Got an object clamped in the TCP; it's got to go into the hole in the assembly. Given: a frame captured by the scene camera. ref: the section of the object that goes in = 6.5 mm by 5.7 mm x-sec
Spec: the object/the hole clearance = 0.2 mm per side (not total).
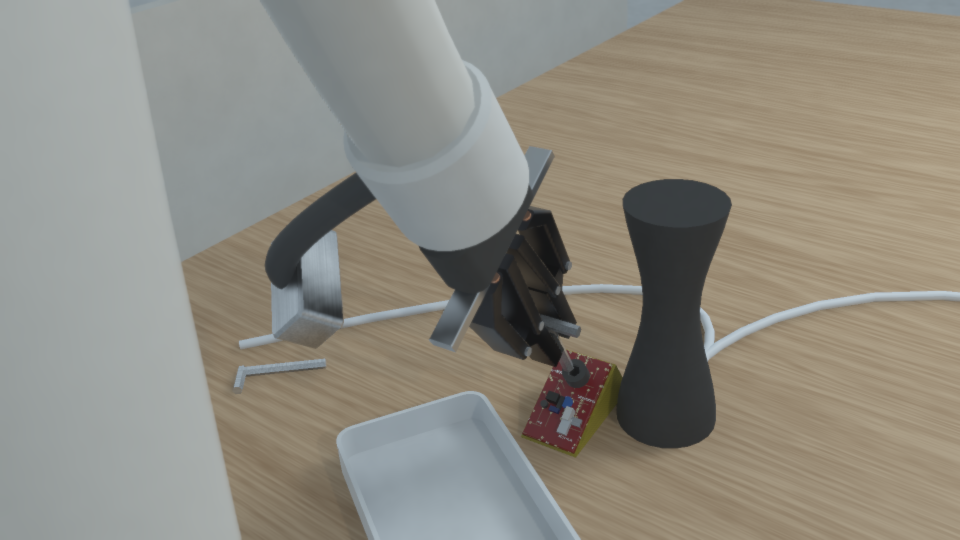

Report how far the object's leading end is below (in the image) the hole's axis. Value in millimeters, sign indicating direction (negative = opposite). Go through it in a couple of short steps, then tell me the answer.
Tip at [568, 367], hole at [573, 370]
Gap along the axis ≈ 1.6 mm
Pushed straight in, it lands at [569, 368]
Its miss has a component of 2.4 px up in the image
Scale that way ≈ 1.57 px/mm
Offset = 2.4 / 1.57 = 1.5 mm
So: -1.5
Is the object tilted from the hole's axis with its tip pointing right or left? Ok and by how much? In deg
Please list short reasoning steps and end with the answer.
Tip at [568, 367]
50 mm back along its center line: [548, 327]
If it were straight, that would be at [544, 329]
The difference has a component of 3.6 px right
At about 1.82 px/mm, that's 3.6 / 1.82 = 2.0 mm
Its tail end leans asin(2.0 / 50) = 2° that way, so its tip points left
So: 2 degrees left
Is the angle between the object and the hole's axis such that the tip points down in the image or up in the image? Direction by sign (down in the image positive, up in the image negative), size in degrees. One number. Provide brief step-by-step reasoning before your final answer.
Tip at [568, 367]
50 mm back along its center line: [548, 327]
If it were straight, that would be at [544, 329]
The difference has a component of 2.0 px up in the image
At about 1.65 px/mm, that's 2.0 / 1.65 = 1.2 mm
Its tail end leans asin(1.2 / 50) = 1° that way, so its tip points down in the image
So: 1
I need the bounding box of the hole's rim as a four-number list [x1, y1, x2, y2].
[568, 365, 579, 375]
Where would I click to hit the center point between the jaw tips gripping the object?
[554, 340]
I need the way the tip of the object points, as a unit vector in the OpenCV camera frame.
[0.29, 0.53, 0.80]
